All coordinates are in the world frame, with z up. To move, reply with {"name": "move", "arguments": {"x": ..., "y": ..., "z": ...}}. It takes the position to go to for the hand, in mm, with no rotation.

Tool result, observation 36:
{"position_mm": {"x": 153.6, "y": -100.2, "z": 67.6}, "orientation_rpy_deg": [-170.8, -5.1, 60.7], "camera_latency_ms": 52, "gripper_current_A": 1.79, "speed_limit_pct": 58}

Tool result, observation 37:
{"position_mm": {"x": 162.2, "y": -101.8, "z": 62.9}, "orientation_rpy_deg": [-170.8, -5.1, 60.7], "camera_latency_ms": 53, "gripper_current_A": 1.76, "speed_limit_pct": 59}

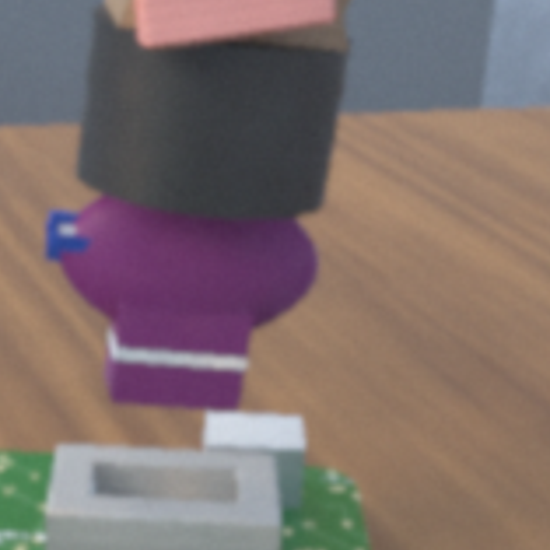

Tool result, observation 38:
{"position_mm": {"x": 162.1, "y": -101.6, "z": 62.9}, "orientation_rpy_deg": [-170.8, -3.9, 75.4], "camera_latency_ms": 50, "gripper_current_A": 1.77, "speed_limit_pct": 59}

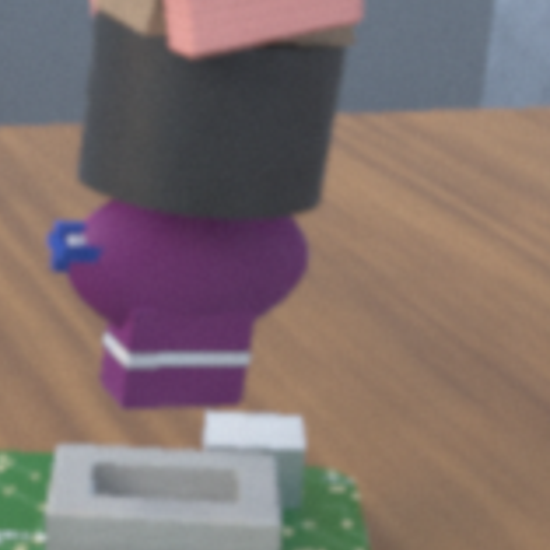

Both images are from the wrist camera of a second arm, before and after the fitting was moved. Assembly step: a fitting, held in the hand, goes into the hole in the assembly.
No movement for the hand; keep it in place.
{"name": "move", "arguments": {"x": 162.1, "y": -101.6, "z": 62.9}}
